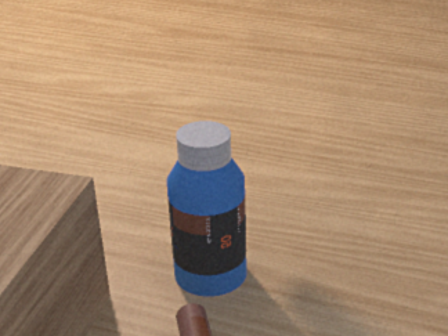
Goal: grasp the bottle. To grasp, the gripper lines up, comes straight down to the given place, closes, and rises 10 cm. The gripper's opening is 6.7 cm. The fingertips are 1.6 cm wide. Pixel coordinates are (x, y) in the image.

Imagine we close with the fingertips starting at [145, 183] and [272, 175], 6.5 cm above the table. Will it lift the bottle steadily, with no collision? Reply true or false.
true
